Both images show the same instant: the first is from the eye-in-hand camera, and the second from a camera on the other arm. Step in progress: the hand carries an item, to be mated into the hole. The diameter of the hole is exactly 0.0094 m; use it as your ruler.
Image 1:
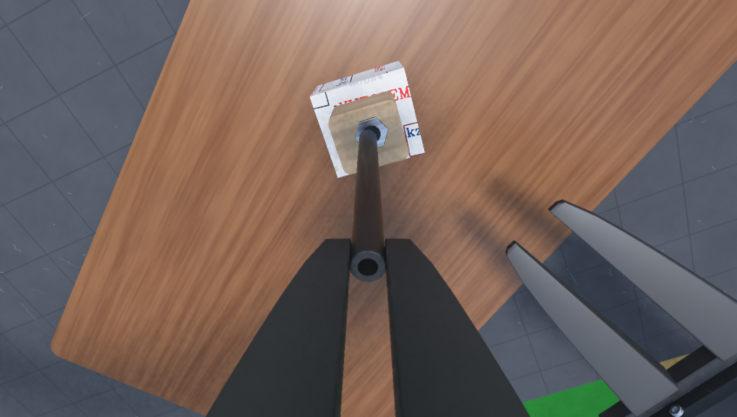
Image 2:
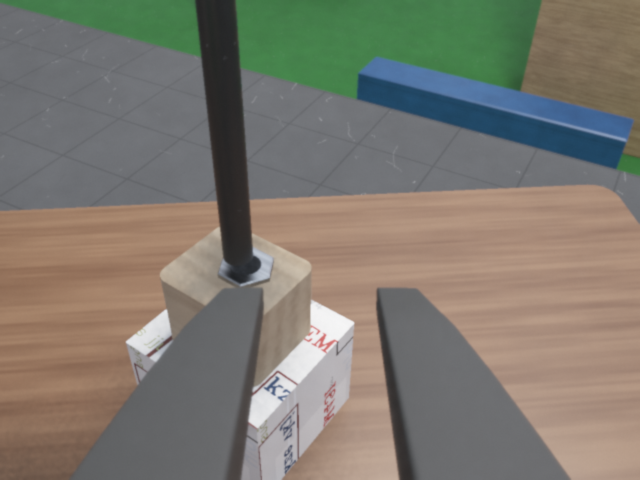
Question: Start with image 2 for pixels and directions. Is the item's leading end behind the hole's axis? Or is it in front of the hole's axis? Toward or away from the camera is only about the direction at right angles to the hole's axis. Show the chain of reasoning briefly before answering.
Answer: Image 2: tip at [238, 255], hole at [245, 264]
Image 1: tip at [368, 138], hole at [371, 134]
Let g be the gap along the axis, d the offset away from image 2's camera, and s the offset to the right in image 2
s ≈ -2.1 mm
In image 2 it looks 2.9 mm out along the axis: 0.74 g + 0.68 d = 2.9
In image 1 it looks -2.0 mm across the axis (right is positive): -0.85 d + 0.52 s = -2.0
Solving: g = 2.9 mm, d = 1.1 mm
Final answer: Behind
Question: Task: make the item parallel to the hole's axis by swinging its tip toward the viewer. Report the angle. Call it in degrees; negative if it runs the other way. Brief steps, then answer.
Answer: Tip at [238, 255]
50 mm back along its center line: [225, 108]
If it were straight, that would be at [225, 108]
The difference has a component of 0.0 px away from the viewer
At about 1.97 px/mm, that's 0.0 / 1.97 = 0.0 mm
Its tail end leans asin(0.0 / 50) = 0° that way
Final answer: 0
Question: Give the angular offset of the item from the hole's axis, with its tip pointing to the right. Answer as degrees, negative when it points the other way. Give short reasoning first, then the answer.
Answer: Tip at [238, 255]
50 mm back along its center line: [225, 108]
If it were straight, that would be at [225, 108]
The difference has a component of 0.0 px to the right
At about 4.0 px/mm, that's 0.0 / 4.0 = 0.0 mm
Its tail end leans asin(0.0 / 50) = 0° that way
Final answer: 0
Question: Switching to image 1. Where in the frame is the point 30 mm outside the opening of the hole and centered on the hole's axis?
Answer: [372, 151]
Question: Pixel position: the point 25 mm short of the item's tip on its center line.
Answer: [368, 152]
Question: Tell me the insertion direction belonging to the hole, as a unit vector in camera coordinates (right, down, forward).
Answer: [0.00, -0.42, 0.91]
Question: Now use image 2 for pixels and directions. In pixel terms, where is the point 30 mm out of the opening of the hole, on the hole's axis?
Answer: [239, 184]
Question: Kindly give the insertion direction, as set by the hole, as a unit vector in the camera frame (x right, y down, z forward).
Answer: [-0.02, 0.76, 0.65]
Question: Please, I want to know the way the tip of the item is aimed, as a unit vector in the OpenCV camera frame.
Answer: [-0.02, 0.76, 0.65]
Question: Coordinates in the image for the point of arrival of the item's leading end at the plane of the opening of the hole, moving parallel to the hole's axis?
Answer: [238, 262]
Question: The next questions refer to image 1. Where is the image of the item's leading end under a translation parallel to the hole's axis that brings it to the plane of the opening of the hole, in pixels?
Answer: [368, 136]
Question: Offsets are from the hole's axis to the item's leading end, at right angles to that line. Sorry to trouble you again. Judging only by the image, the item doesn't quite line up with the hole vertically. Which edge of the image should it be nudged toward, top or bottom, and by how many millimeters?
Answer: Top, 1.3 mm
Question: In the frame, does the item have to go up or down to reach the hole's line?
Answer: It has to go up in the frame.
